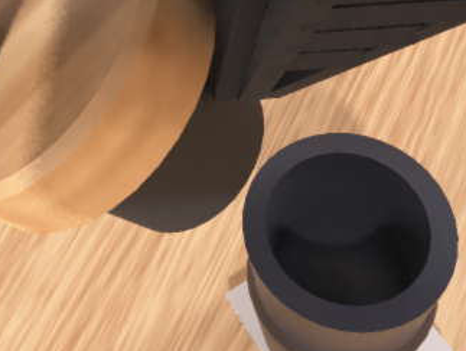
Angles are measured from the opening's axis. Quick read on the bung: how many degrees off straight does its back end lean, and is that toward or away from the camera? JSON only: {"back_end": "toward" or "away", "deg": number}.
{"back_end": "away", "deg": 4}

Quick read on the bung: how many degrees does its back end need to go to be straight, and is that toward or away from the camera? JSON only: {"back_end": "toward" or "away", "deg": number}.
{"back_end": "toward", "deg": 4}

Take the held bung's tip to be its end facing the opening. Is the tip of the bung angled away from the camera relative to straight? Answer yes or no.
no

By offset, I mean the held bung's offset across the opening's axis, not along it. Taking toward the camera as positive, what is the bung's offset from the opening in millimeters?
-1 mm

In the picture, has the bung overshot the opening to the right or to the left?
It has overshot to the left.

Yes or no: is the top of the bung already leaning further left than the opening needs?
yes

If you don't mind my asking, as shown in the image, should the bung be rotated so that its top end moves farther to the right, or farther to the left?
Its top end should move 27° farther to the right.
